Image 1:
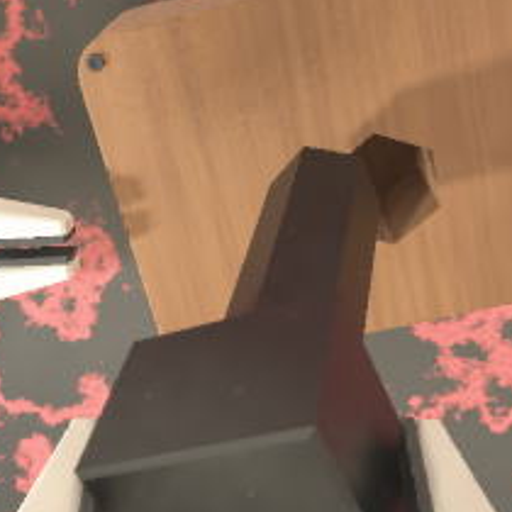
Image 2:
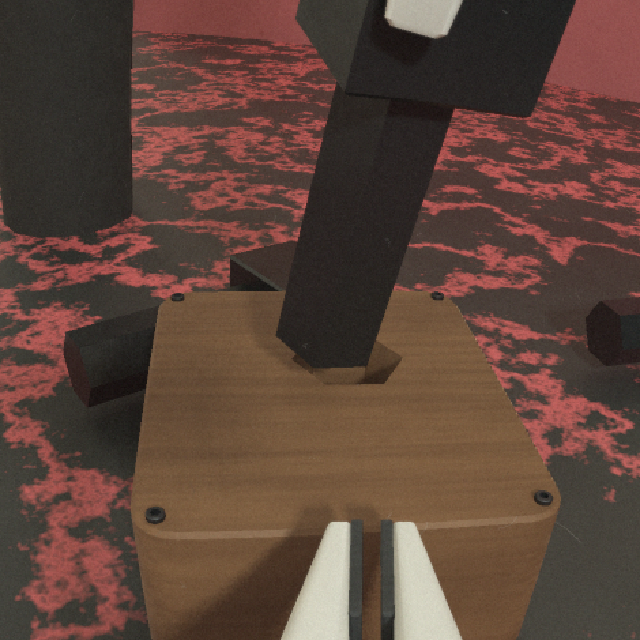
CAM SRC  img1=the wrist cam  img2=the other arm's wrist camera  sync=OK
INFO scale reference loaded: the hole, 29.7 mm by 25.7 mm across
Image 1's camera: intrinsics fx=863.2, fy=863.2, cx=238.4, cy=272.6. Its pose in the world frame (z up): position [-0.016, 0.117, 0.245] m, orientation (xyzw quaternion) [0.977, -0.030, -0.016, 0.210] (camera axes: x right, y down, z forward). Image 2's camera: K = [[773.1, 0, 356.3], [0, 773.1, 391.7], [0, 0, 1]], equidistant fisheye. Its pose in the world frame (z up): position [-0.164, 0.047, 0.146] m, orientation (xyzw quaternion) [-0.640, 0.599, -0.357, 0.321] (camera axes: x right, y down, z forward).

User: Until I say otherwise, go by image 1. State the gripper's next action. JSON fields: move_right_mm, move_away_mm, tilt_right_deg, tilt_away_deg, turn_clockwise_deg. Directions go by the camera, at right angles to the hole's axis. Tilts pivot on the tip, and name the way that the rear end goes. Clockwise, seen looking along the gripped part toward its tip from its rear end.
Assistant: {"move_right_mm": 13.4, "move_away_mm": 9.3, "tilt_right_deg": 13, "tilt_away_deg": -7, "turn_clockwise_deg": 10}
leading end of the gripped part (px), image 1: (325, 193)
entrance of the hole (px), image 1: (384, 190)
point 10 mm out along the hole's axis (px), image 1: (390, 204)
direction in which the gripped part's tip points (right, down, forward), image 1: [0.20, -0.57, 0.80]
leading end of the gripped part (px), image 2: (327, 335)
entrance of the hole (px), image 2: (347, 358)
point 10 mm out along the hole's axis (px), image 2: (350, 324)
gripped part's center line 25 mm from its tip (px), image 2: (352, 248)
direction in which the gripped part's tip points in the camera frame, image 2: [-0.24, 0.70, 0.68]
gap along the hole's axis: 15 mm
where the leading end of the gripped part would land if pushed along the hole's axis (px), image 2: (324, 388)
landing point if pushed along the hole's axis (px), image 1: (320, 173)
